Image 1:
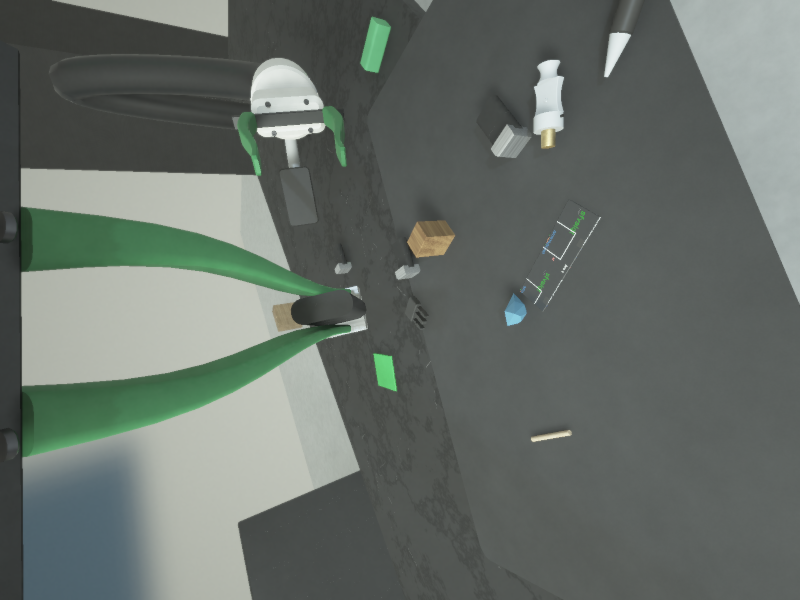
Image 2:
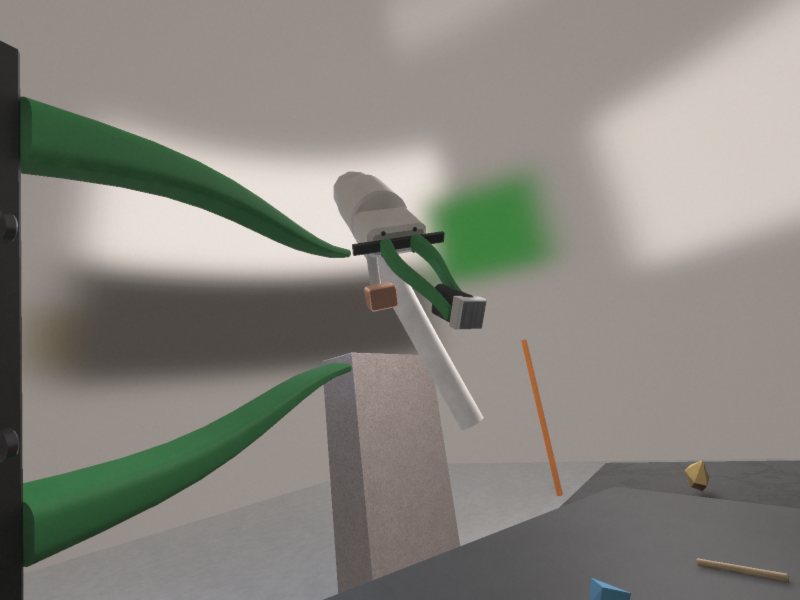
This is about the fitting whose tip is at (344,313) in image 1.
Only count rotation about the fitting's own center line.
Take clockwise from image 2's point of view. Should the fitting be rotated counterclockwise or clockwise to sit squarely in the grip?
Counterclockwise
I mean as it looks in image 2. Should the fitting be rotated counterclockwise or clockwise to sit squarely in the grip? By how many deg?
13 degrees counterclockwise
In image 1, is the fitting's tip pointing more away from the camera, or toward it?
Away
